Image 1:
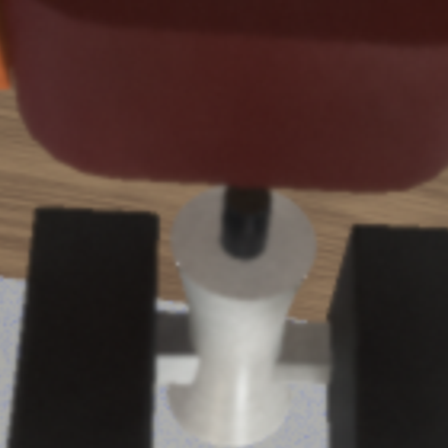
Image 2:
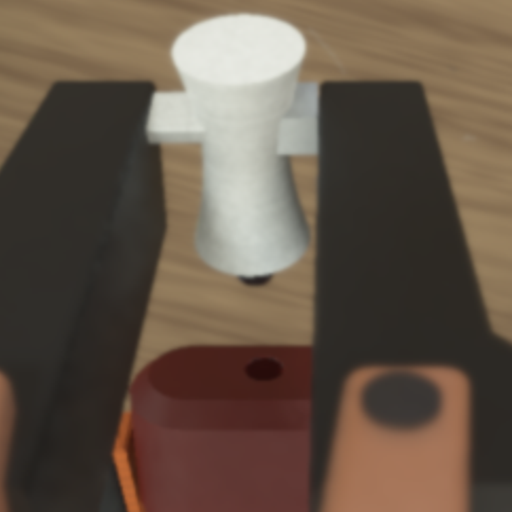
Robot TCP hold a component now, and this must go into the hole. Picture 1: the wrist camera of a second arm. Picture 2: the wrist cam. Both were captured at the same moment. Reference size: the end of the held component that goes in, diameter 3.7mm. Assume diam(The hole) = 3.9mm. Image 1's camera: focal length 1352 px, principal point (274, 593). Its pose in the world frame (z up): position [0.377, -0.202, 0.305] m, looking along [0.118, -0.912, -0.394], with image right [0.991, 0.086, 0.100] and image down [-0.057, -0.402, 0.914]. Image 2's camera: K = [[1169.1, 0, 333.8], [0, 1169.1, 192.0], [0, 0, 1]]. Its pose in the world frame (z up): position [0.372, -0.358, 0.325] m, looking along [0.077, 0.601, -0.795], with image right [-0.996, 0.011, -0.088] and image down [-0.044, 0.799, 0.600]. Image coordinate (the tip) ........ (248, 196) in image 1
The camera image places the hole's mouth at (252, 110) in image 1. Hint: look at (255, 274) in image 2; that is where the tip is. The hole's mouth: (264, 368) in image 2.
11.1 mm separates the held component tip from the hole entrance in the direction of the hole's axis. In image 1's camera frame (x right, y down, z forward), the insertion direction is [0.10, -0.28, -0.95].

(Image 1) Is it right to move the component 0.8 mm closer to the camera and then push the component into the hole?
No. Tilt the component's rear end 9° farther from the camera, pivoting on its tip. Then make that move, and push it straight in.
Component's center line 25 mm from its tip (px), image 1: (229, 386)
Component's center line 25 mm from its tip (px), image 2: (239, 59)
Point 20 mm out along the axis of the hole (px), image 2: (258, 201)
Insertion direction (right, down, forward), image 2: [0.00, 0.87, 0.50]
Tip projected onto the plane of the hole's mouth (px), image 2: (259, 363)
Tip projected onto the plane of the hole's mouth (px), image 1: (261, 101)
